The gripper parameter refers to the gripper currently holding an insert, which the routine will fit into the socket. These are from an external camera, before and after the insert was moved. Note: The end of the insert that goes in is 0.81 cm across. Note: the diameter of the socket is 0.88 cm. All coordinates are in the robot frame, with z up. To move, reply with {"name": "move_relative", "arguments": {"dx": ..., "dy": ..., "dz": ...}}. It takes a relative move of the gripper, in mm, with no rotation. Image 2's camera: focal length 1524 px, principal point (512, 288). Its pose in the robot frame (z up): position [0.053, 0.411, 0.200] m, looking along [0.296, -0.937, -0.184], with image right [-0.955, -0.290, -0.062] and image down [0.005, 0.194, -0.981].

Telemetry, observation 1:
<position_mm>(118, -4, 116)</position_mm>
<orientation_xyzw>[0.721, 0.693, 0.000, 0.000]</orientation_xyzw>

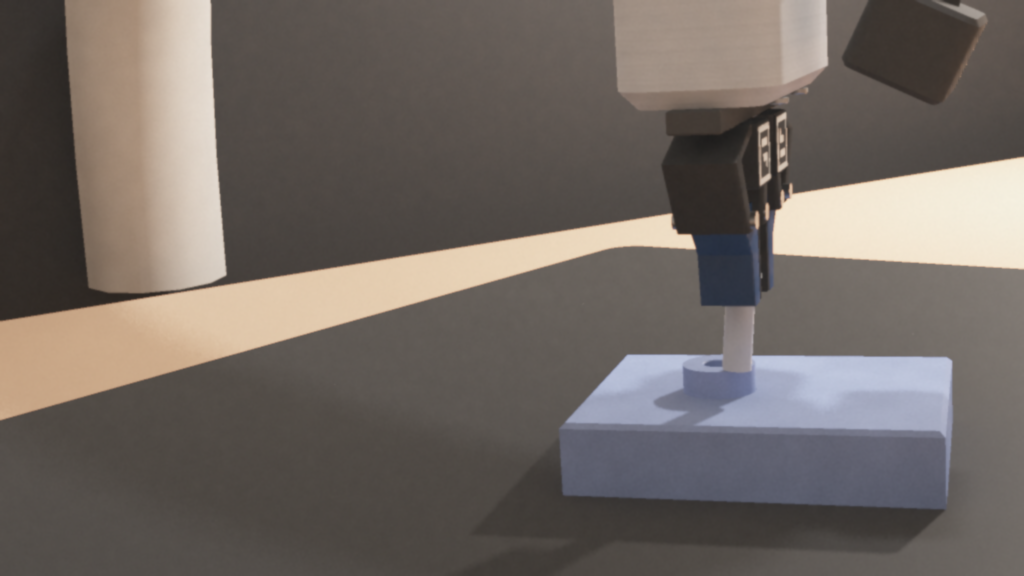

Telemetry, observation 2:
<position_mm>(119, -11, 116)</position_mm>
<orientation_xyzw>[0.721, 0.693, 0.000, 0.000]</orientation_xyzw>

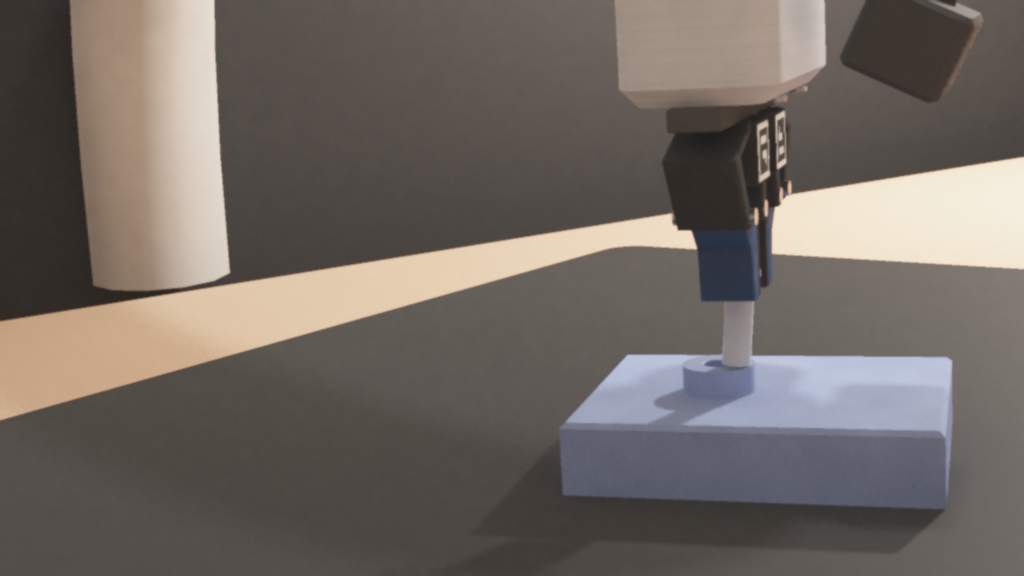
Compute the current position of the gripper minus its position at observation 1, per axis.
(1, -7, 0)
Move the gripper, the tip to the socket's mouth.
{"name": "move_relative", "arguments": {"dx": 5, "dy": -2, "dz": 0}}
